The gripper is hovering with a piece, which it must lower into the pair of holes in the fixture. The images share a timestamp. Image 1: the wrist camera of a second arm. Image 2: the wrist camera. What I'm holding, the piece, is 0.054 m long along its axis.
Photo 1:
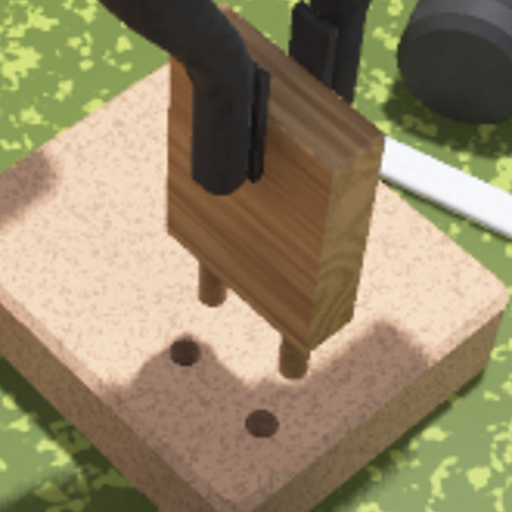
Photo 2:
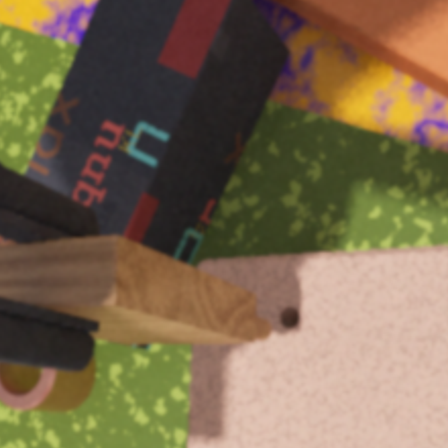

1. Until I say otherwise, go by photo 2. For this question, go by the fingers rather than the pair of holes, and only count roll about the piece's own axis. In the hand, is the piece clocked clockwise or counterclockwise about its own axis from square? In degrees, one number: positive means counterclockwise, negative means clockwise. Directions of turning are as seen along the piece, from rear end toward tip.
0
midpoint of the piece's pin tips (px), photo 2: (227, 331)
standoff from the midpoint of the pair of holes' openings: 11.3 mm

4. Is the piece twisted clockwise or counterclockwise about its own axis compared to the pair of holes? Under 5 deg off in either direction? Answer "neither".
neither

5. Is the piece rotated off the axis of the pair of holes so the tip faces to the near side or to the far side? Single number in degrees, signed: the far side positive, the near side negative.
0

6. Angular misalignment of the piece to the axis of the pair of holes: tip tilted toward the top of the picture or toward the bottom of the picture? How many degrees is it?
up, 1 deg

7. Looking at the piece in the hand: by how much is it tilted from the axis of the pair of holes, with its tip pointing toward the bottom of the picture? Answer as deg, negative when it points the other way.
-1
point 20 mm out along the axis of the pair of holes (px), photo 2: (209, 301)
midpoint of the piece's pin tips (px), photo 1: (251, 333)
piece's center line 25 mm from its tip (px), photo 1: (262, 229)
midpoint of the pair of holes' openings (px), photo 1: (223, 387)
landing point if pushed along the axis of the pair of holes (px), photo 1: (248, 373)
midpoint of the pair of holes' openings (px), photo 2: (255, 318)
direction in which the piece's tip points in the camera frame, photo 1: [-0.04, 0.49, 0.87]
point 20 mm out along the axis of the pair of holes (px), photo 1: (228, 313)
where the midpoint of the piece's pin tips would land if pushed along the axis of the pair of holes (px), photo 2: (252, 338)
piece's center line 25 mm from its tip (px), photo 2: (156, 310)

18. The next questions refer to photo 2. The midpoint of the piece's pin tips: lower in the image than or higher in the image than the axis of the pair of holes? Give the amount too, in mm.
lower, 4.7 mm

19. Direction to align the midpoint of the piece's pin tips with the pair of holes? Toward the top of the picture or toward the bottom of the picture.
up

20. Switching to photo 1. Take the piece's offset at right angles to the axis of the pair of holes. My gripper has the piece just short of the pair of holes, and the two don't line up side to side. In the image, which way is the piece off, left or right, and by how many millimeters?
Right, 3.8 mm

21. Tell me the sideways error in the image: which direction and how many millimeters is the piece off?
Right, 3.8 mm

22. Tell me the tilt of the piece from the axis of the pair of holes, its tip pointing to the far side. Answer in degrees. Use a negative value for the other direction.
0

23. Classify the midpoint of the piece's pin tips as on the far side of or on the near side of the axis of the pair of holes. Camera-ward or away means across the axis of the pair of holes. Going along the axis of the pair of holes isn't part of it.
far side

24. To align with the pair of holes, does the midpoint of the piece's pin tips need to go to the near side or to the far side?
near side
